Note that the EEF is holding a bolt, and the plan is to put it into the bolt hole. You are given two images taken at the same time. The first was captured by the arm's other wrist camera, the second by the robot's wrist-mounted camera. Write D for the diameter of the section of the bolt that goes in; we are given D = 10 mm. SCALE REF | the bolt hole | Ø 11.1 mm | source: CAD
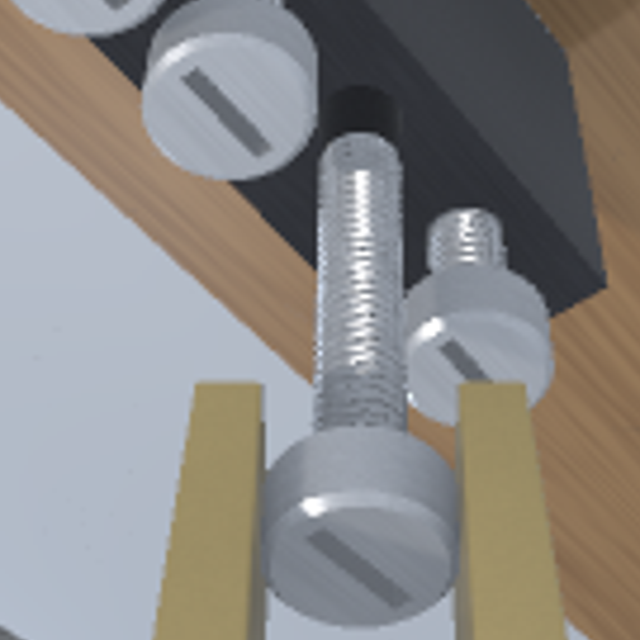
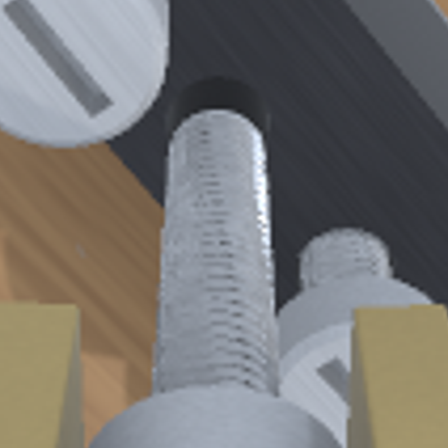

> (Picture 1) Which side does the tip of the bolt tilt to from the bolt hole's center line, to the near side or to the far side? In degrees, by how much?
0 degrees
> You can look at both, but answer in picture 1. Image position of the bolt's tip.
(360, 163)
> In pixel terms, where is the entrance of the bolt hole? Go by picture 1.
(359, 122)
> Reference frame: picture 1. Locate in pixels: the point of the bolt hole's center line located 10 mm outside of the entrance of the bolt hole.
(359, 167)
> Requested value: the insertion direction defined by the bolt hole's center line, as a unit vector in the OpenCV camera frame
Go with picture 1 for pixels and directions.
[0.00, -0.67, 0.74]
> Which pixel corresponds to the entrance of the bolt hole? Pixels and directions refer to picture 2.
(218, 123)
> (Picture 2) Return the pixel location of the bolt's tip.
(217, 150)
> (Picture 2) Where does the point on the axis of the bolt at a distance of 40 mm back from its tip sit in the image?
(215, 364)
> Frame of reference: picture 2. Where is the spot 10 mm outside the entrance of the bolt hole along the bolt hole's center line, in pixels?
(218, 164)
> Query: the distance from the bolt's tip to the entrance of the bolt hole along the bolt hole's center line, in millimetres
8 mm
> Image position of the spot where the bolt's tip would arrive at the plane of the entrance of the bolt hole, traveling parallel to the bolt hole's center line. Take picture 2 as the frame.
(217, 117)
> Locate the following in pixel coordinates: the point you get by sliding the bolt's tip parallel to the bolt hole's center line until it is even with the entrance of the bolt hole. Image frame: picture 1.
(360, 127)
